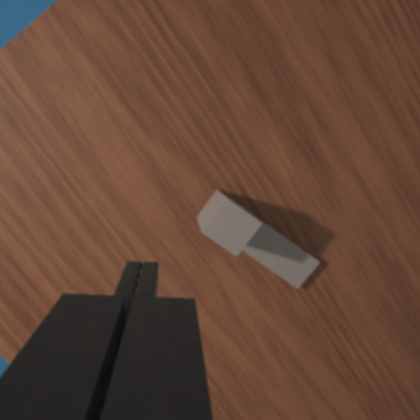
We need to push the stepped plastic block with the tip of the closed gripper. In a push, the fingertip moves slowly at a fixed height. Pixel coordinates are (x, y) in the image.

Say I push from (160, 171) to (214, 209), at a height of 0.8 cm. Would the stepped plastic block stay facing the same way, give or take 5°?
Yes.
